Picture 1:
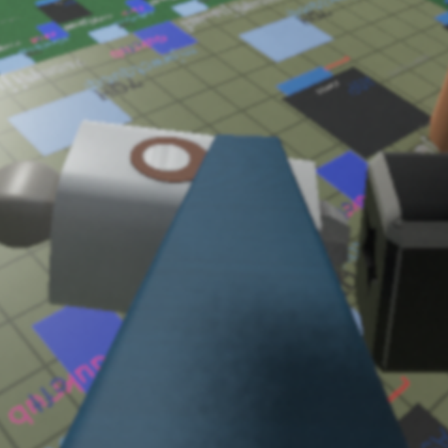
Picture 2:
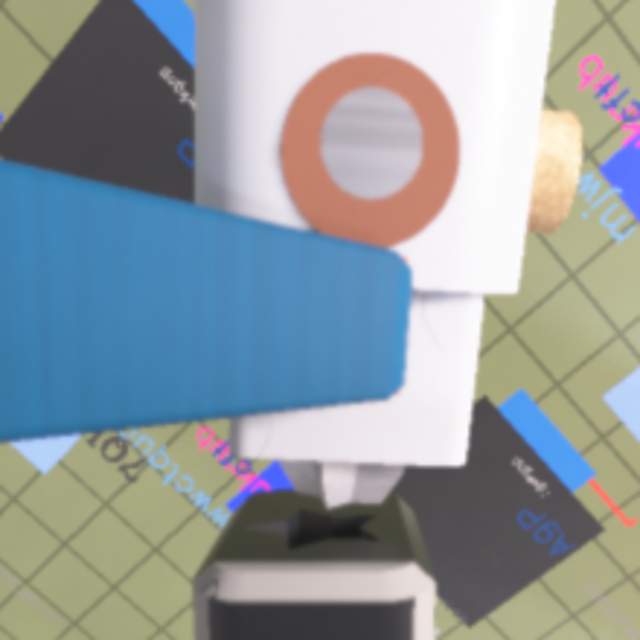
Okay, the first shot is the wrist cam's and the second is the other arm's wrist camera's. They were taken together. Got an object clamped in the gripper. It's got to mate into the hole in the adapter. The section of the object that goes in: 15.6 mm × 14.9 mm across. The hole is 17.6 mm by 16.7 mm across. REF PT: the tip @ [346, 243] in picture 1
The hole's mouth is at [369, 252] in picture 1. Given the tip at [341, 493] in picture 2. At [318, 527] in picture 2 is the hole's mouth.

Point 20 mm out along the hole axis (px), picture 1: [266, 252]
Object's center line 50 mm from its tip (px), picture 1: [94, 212]
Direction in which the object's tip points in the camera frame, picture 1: [0.99, 0.12, -0.01]
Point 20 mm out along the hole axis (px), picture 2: [317, 362]
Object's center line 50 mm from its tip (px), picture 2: [369, 22]
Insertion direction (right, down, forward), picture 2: [0.00, 0.98, 0.20]
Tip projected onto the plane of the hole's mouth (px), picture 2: [341, 526]
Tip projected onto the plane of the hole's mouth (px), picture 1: [367, 243]
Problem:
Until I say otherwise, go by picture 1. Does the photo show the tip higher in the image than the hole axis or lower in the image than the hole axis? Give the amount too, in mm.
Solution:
Higher, 1.7 mm
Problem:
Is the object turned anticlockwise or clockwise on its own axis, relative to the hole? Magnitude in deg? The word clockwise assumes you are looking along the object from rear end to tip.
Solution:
Anticlockwise, 2.9 degrees
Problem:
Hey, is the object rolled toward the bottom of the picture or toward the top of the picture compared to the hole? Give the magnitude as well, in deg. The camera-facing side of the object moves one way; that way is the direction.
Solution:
Up, 2.9 degrees
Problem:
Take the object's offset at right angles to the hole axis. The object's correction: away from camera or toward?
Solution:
Toward the camera.
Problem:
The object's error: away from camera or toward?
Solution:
Away from the camera.
